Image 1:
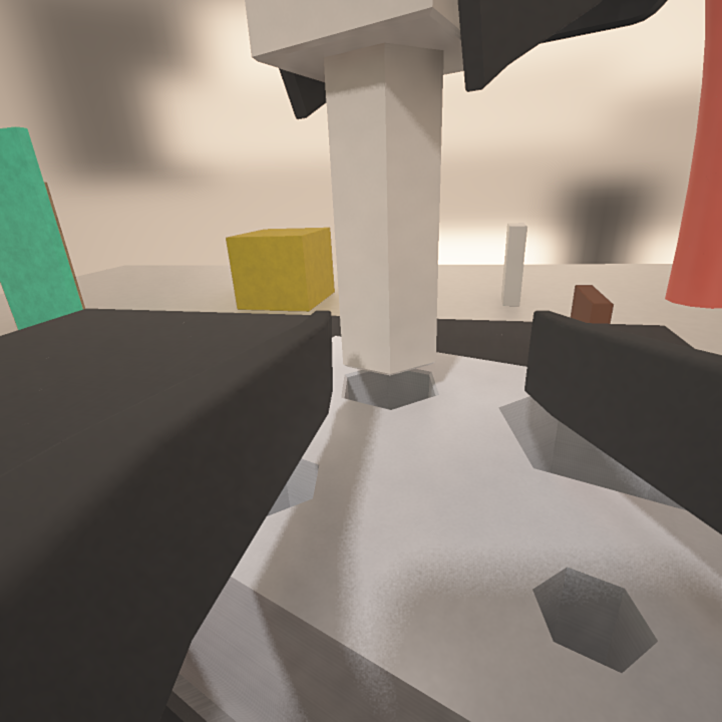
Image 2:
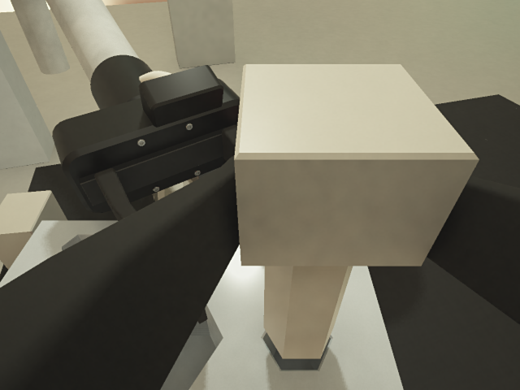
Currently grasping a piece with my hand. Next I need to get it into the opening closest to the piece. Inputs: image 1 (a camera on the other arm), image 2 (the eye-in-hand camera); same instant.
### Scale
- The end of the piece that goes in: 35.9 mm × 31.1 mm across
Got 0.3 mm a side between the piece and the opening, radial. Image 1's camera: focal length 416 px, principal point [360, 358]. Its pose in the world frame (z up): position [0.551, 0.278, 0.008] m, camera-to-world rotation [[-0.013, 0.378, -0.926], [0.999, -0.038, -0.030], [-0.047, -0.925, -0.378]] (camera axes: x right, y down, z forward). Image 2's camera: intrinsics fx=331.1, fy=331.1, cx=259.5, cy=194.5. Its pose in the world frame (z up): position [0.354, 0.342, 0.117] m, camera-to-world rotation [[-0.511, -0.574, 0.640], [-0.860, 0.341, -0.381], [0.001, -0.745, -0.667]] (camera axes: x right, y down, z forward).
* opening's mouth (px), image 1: [388, 384]
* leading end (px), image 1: [388, 356]
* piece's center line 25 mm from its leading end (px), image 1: [386, 286]
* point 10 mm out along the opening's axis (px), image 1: [388, 358]
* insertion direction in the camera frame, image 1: [0.05, 0.92, 0.38]
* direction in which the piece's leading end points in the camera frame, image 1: [0.04, 0.93, 0.37]
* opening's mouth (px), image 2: [296, 337]
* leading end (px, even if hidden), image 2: [298, 328]
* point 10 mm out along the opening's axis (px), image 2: [298, 329]
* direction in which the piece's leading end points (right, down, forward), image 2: [0.00, 0.74, 0.67]
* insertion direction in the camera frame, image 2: [0.00, 0.74, 0.67]
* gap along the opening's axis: 10.9 mm
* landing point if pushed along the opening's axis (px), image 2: [296, 338]
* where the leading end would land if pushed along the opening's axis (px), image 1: [388, 383]
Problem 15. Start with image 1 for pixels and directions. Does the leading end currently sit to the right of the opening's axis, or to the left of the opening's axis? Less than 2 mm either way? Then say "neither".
neither
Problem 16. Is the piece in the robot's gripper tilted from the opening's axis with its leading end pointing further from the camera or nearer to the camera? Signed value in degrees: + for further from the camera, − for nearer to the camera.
-0.3
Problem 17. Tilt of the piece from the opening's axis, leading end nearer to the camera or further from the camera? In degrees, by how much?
0.3° nearer
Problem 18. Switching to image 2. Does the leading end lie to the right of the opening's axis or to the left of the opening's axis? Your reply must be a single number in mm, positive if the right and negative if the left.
0.0
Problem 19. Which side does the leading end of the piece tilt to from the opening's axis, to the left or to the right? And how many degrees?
0.0°
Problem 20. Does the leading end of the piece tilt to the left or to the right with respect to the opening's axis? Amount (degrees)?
0.0°
